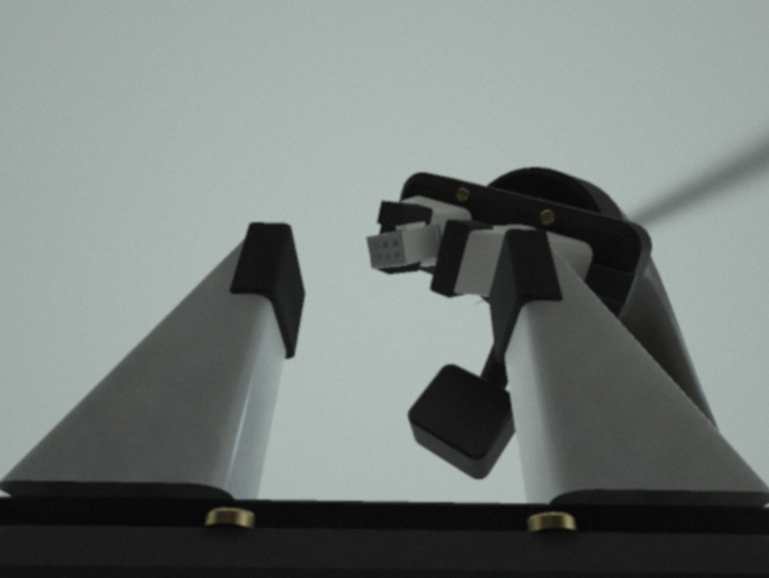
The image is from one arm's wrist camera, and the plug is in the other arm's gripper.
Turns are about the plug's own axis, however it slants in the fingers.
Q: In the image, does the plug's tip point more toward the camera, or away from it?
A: Toward
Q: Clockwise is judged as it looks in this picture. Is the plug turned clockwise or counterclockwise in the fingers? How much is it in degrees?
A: 22.5° counterclockwise
